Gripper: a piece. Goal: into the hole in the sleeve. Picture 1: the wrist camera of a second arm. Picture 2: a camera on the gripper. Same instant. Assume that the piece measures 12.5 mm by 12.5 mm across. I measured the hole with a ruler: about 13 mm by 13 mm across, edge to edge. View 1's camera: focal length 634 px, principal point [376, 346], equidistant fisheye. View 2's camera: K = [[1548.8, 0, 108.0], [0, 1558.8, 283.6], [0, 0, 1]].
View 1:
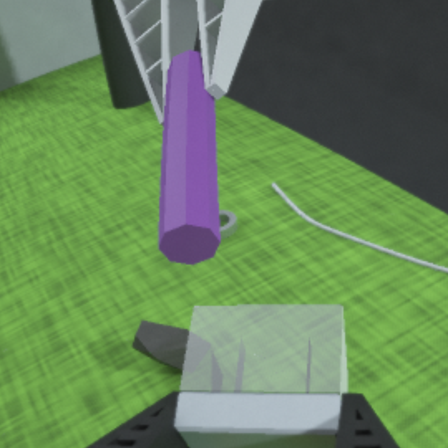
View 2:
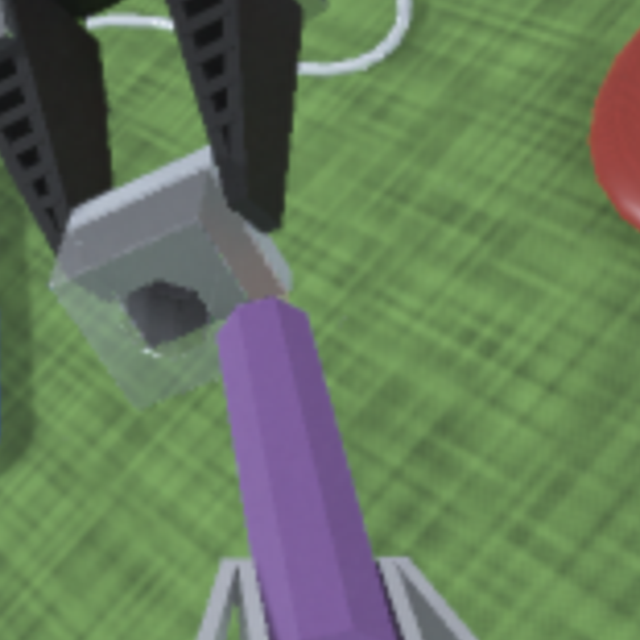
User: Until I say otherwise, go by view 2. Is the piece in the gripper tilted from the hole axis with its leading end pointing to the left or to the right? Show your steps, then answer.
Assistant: Leading end at [265, 340]
50 mm back along its center line: [315, 573]
If it were straight, that would be at [235, 605]
The difference has a component of 72.2 px to the right
At about 9.45 px/mm, that's 72.2 / 9.45 = 7.6 mm
Its tail end leans asin(7.6 / 50) = 9° that way, so its leading end points to the left
=> Left

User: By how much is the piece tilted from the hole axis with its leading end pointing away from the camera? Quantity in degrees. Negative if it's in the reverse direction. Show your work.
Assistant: Leading end at [265, 340]
50 mm back along its center line: [315, 573]
If it were straight, that would be at [235, 605]
The difference has a component of 40.0 px nearer to the camera
At about 6.95 px/mm, that's 40.0 / 6.95 = 5.8 mm
Its tail end leans asin(5.8 / 50) = 7° that way, so its leading end points further from the camera
=> +7

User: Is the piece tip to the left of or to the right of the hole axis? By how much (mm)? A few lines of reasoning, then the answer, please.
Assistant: Leading end at [265, 340], hole at [165, 320]
Gap along the axis ≈ 22.1 mm
Pushed straight in, it lands at [275, 254]
Its miss has a component of 97.7 px to the right
Scale that way ≈ 6.72 px/mm
Offset = 97.7 / 6.72 = 14.5 mm
=> Right, 14.5 mm

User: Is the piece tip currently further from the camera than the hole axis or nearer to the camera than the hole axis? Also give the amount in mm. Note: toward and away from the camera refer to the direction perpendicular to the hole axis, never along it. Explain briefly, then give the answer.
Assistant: View 2: leading end at [265, 340], hole at [165, 320]
View 1: leading end at [189, 245], hole at [276, 342]
Let g be the gap along the axis, d the offset away from view 2's camera, and s the offset to the right in view 2
s ≈ 14.5 mm
In view 2 it looks -0.2 mm out along the axis: 0.57 g + 0.82 d - 0.04 s = -0.2
In view 1 it looks 18.8 mm out along the axis: 0.87 g - 0.34 d - 0.37 s = 18.8
Solving: g = 22.0 mm, d = -14.8 mm
=> Nearer, 14.8 mm
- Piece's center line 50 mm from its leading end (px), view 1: [189, 104]
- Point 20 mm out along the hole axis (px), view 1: [284, 260]
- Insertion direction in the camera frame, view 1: [0.00, 0.86, -0.50]
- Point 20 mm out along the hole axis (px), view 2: [148, 399]
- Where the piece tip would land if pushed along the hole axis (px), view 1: [171, 334]
